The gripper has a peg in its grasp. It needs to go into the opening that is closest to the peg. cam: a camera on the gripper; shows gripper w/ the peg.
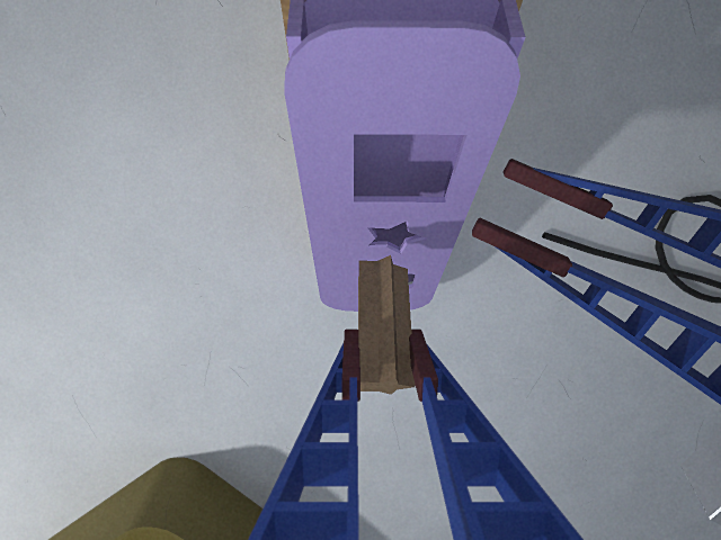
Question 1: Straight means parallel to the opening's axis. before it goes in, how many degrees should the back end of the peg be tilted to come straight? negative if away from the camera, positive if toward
-3°

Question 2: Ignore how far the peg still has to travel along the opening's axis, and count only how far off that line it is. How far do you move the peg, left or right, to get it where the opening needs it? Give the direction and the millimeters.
5.1 mm right

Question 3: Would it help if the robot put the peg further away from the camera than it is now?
Yes
